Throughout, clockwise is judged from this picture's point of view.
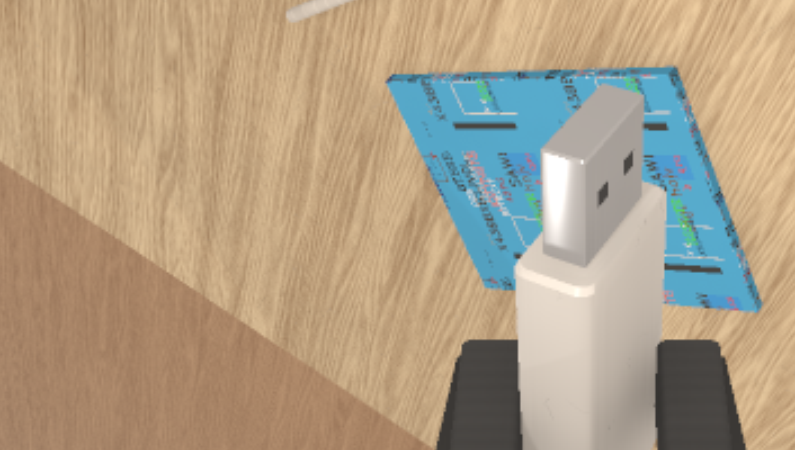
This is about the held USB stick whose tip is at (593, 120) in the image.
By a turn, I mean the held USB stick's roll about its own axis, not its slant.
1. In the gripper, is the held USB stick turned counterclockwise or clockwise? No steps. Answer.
clockwise
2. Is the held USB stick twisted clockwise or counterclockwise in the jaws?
clockwise
